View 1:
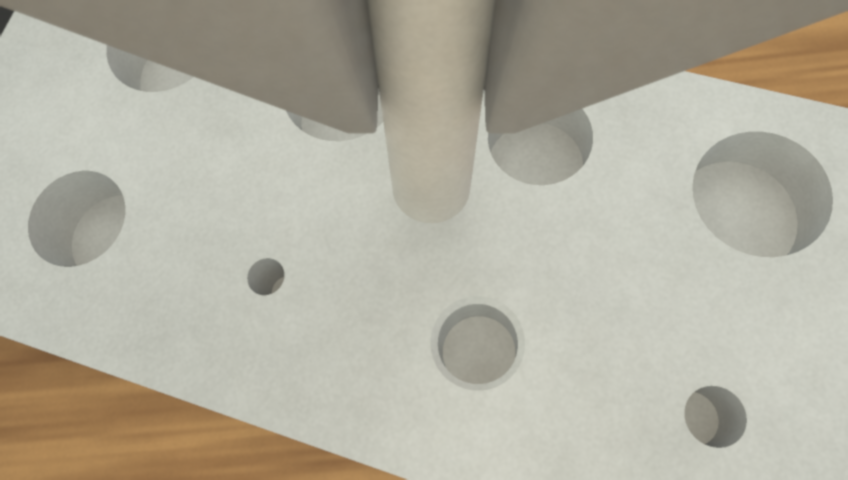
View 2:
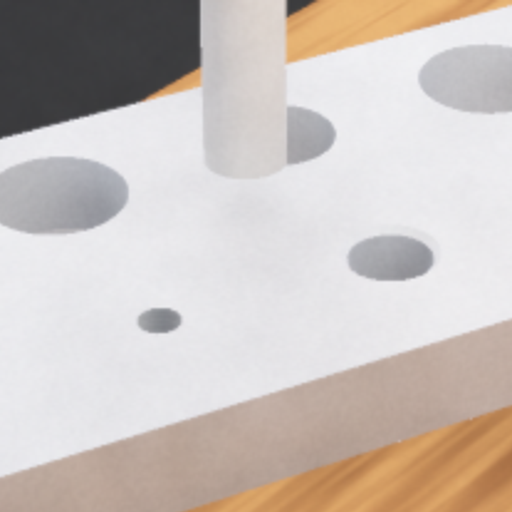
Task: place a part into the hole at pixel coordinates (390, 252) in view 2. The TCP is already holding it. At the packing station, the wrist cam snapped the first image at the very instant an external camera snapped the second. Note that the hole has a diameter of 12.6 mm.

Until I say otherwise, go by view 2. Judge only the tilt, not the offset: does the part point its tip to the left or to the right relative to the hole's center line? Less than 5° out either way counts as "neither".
neither

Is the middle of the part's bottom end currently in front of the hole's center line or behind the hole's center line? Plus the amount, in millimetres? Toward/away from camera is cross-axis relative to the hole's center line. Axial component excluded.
Behind, 11.8 mm

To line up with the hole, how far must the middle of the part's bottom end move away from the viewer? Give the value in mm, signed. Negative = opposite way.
-11.8

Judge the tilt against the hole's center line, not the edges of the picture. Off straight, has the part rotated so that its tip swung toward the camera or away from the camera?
Toward the camera
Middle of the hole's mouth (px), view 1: (477, 342)
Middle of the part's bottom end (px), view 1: (431, 187)
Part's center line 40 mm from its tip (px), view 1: (431, 14)
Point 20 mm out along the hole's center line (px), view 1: (474, 320)
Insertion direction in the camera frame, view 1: [0.09, 0.28, 0.96]
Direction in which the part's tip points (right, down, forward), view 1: [0.00, 0.34, 0.94]
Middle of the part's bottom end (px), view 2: (245, 160)
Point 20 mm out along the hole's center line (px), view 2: (389, 130)
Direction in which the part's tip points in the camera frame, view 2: [-0.04, 0.82, 0.57]
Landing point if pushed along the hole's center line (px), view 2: (247, 209)
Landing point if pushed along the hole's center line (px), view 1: (435, 204)

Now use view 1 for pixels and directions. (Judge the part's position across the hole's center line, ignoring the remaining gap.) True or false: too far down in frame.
False

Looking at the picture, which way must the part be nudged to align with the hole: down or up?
Down
